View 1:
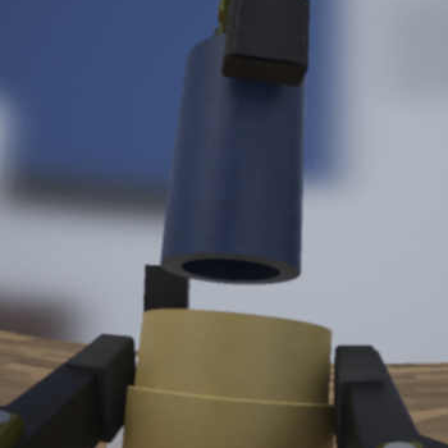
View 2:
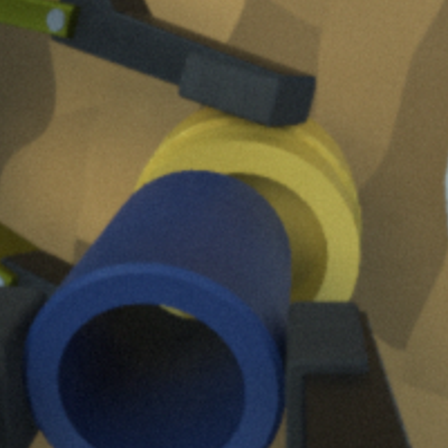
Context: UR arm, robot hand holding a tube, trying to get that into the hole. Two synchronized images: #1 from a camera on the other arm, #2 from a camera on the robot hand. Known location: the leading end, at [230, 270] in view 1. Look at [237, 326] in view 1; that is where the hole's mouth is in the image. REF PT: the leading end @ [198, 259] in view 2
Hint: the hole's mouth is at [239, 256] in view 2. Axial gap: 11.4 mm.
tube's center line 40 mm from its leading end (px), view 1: [242, 111]
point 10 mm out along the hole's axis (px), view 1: [240, 284]
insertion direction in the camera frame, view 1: [-0.05, 0.90, -0.44]
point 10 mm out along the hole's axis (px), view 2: [236, 275]
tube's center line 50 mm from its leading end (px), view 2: [154, 378]
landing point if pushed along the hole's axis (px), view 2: [204, 238]
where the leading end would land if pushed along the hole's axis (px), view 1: [225, 321]

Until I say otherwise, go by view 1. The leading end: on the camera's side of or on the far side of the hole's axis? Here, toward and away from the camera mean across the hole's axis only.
camera's side

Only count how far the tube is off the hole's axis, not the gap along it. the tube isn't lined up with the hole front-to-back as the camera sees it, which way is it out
forward, toward the camera

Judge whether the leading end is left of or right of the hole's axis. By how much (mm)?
left, 2.6 mm

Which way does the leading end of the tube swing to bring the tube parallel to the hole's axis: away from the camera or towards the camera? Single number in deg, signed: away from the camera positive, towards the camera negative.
-0.6

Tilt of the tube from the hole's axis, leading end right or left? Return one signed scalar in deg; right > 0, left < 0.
2.0

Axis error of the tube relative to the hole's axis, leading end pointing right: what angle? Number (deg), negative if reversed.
2.0
